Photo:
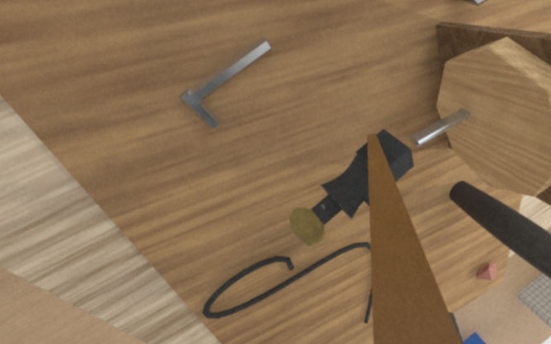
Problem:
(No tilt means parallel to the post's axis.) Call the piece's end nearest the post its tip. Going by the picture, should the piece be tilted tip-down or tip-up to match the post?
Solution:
tip-down

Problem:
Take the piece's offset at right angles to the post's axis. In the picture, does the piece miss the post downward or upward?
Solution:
It misses upward in the picture.

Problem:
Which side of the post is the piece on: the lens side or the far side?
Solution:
the lens side

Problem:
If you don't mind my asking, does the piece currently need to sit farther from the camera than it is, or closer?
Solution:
farther

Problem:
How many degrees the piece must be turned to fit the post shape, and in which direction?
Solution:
15° counterclockwise

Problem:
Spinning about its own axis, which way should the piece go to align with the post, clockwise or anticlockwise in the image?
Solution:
It should go anticlockwise.

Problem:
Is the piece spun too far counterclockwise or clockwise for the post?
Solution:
Clockwise

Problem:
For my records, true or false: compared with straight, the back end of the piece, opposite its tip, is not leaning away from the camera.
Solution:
False

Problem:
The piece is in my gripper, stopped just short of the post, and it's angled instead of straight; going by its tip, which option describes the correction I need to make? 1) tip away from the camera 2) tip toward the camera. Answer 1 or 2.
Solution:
1

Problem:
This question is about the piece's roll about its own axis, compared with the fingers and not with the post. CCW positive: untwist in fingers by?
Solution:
+15°
